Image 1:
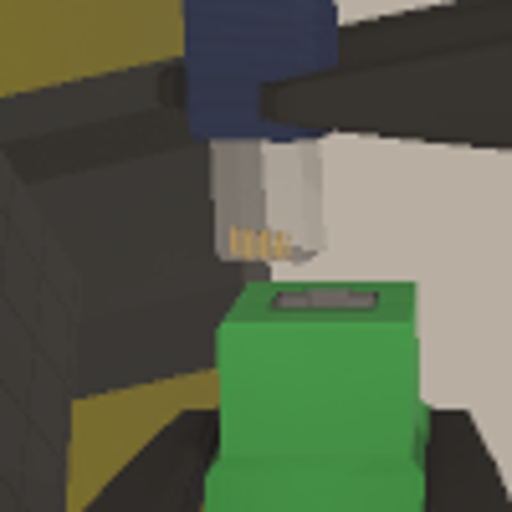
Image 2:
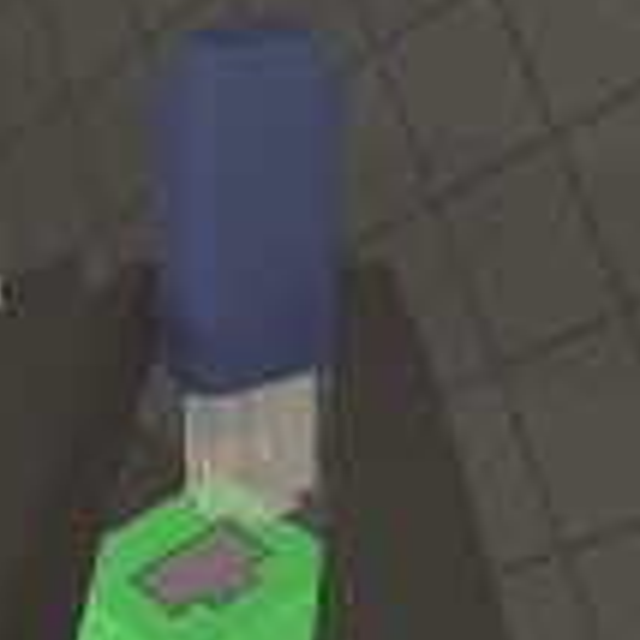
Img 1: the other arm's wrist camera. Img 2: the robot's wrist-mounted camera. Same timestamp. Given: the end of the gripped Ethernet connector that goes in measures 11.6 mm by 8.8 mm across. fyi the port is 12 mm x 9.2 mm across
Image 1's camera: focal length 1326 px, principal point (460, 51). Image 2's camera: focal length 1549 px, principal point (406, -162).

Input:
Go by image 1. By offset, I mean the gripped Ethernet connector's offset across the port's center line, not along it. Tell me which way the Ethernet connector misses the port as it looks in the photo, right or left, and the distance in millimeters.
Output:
Left, 7 millimeters

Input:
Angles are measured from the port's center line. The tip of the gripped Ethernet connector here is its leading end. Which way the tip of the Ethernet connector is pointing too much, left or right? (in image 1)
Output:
It points too much to the right.

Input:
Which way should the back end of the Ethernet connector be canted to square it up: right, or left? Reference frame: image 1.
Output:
It should be canted right.
